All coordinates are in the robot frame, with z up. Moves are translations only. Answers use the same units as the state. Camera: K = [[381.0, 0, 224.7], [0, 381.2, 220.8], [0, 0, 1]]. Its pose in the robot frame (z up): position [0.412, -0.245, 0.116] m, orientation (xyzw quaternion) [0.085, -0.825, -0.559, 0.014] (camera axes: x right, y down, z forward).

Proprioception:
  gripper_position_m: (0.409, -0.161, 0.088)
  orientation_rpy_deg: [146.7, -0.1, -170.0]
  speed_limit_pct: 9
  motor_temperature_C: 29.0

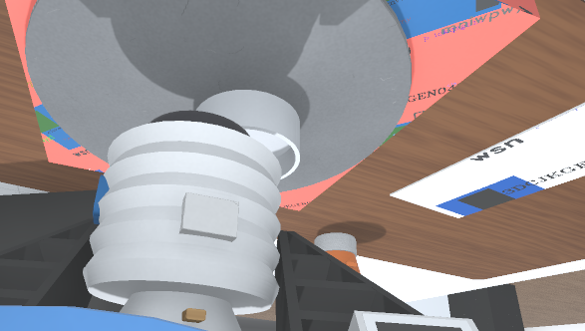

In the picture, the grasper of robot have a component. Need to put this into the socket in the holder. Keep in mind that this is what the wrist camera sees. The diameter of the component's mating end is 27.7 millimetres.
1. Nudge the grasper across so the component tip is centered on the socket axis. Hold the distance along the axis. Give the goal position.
(0.396, -0.149, 0.088)
